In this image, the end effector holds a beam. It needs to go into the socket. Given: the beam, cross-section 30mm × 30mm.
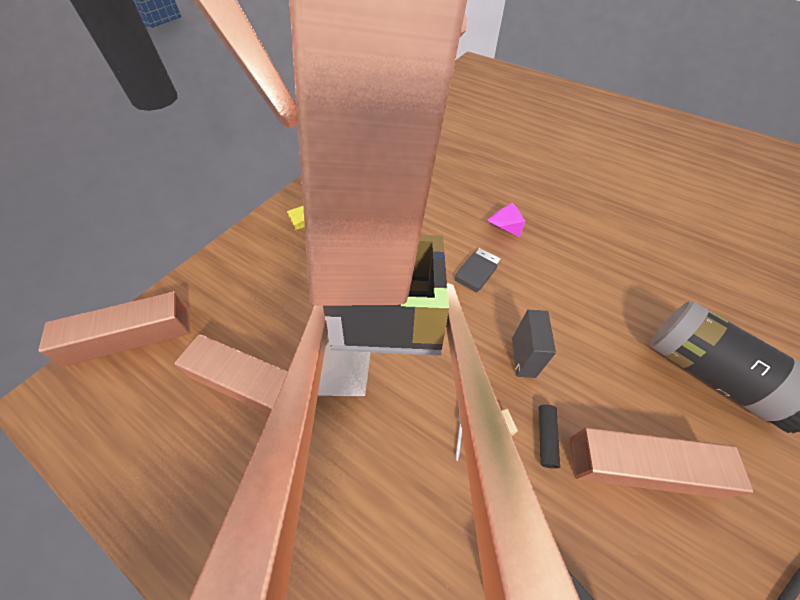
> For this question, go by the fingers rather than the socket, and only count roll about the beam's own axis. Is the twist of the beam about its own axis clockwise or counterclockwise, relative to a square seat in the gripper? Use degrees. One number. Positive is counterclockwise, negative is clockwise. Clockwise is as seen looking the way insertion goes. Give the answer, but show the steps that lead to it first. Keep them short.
Across its leading end, its midline runs from (310, 272) to (401, 272)
Square in the fingers, that would run from (314, 285) to (395, 261)
So it's rolled about 25° clockwise
Answer: -25
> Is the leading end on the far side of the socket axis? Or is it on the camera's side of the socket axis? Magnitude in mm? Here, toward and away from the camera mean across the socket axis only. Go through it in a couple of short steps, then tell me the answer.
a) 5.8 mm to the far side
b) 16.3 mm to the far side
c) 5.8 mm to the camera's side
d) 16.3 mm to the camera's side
Leading end at (357, 272), socket at (389, 265)
Gap along the axis ≈ 2.0 mm
Pushed straight in, it lands at (357, 277)
Its miss has a component of 10.8 px towards the camera
Scale that way ≈ 1.87 px/mm
Offset = 10.8 / 1.87 = 5.8 mm
Answer: c
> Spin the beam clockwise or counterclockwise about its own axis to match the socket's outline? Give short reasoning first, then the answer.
Across its leading end, its midline runs from (310, 272) to (401, 272)
Matched to the socket, that would run from (311, 267) to (401, 278)
So it's rolled about 10° counterclockwise
Answer: clockwise
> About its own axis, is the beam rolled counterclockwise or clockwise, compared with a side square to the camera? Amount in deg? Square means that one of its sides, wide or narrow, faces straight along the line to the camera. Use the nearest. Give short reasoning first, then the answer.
Across its leading end, its midline runs from (310, 272) to (401, 272)
Square to the camera, that would run from (311, 269) to (401, 275)
So it's rolled about 5° counterclockwise
Answer: counterclockwise, 5°
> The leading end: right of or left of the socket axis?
left
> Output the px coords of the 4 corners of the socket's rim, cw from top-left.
(351, 238), (432, 241), (434, 298), (338, 293)
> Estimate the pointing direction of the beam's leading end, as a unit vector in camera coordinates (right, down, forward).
[-0.13, 0.70, 0.70]
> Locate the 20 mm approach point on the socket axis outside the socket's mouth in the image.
(389, 215)
